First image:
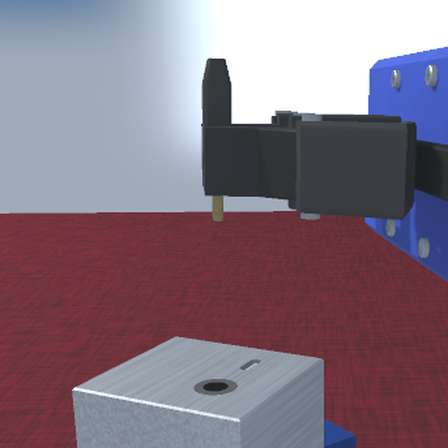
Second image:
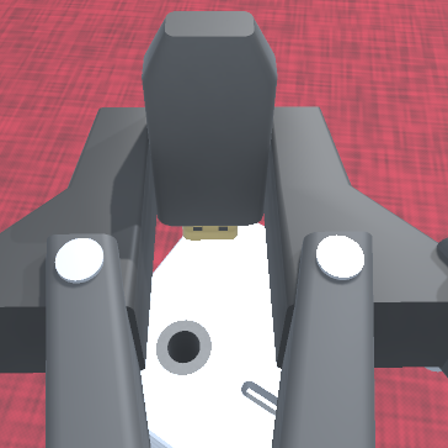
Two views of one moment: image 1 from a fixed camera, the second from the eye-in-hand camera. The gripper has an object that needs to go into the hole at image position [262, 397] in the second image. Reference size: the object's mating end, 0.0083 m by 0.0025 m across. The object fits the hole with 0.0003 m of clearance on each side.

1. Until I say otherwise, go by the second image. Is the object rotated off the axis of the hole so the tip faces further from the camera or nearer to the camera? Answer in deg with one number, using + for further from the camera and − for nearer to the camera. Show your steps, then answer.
If it were straight, the object would be seen about 34° from end-on
It's seen about 32° from end-on
Its rear end leans 34 - 32 = 2° nearer to the camera, so its tip points further from the camera
=> 2
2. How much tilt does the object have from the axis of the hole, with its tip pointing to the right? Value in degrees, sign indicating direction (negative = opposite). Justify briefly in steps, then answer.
Tip at (210, 233)
30 mm back along its center line: (209, 90)
If it were straight, that would be at (200, 84)
The difference has a component of 10.0 px to the right
At about 8.66 px/mm, that's 10.0 / 8.66 = 1.2 mm
Its rear end leans asin(1.2 / 30) = 2° that way, so its tip points to the left
=> -2
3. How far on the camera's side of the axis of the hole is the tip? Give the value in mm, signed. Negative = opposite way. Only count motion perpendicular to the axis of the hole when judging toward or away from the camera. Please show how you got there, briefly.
The second image: tip at (210, 233), hole at (262, 397)
The first image: tip at (217, 219), hole at (250, 364)
Let g be the gap along the axis, d the offset away from the second image's camera, and s the offset to the right in the second image
s ≈ -8.3 mm
In the second image it looks 21.4 mm out along the axis: 0.35 g + 0.93 d + 0.09 s = 21.4
In the first image it looks 37.5 mm out along the axis: 0.94 g - 0.02 d + 0.34 s = 37.5
Solving: g = 43.1 mm, d = 7.6 mm
=> -7.6
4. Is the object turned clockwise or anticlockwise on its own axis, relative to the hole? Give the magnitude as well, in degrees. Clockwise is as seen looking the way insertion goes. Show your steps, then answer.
Across its tip, its midline runs from (183, 234) to (237, 233)
Matched to the hole, that would run from (188, 221) to (233, 247)
So it's rolled about 34° anticlockwise
=> 34 degrees anticlockwise
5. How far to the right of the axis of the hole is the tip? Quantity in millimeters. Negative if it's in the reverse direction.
-8.3
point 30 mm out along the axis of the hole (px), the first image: (247, 260)
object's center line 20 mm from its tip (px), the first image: (216, 140)
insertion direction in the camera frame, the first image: [0.01, 0.96, 0.27]
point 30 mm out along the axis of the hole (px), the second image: (266, 322)
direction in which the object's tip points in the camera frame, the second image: [-0.01, 0.71, 0.71]
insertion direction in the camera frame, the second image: [0.02, 0.73, 0.69]
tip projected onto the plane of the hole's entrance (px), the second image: (219, 358)
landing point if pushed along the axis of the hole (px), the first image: (224, 376)
